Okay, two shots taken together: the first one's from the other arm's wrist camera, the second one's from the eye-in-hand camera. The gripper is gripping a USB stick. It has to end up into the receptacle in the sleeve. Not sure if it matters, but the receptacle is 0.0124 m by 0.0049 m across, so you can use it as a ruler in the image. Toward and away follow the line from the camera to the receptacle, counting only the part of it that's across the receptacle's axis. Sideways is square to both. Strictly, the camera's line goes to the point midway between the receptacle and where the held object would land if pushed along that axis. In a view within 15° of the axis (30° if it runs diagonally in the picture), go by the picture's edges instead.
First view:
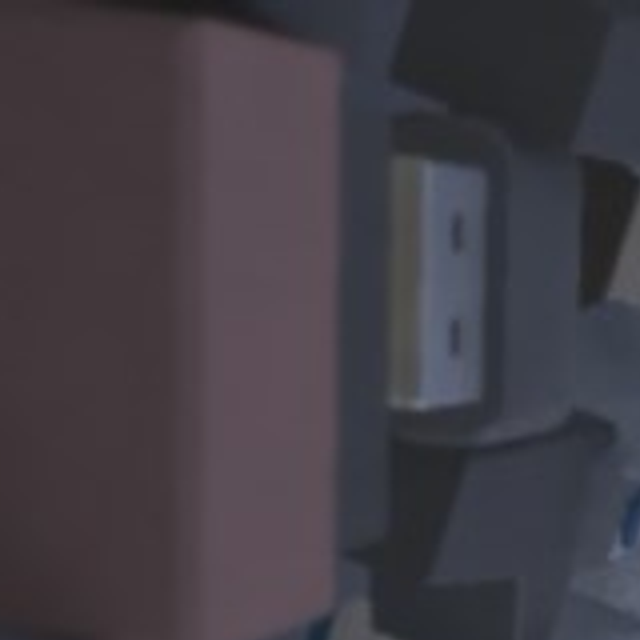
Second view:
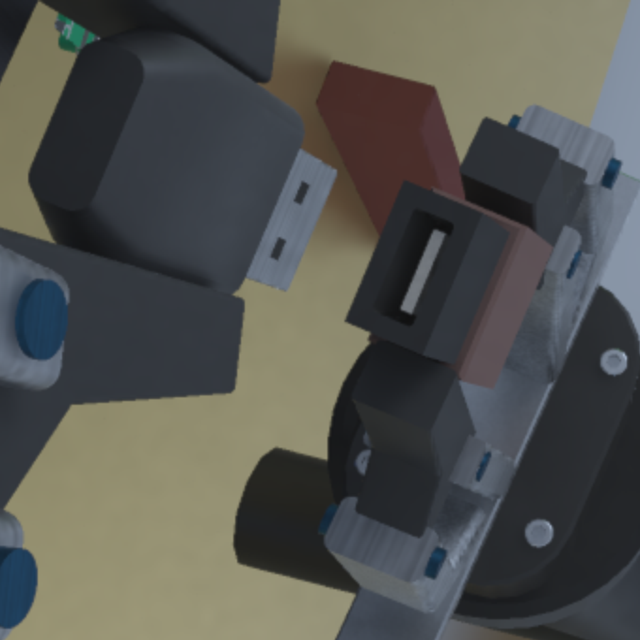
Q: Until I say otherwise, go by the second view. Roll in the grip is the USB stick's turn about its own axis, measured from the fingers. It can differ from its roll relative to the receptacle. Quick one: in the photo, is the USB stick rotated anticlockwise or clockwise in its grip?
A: It's rotated clockwise in its grip.

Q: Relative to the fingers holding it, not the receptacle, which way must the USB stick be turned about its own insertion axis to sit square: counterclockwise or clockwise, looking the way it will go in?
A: Counterclockwise

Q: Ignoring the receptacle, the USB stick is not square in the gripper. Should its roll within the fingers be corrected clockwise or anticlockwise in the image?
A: Anticlockwise

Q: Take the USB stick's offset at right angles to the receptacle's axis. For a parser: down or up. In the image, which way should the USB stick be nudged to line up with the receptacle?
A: up

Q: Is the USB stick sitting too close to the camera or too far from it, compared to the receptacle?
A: Too far

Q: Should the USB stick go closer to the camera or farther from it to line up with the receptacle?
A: Closer

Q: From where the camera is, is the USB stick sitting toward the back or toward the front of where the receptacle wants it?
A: back
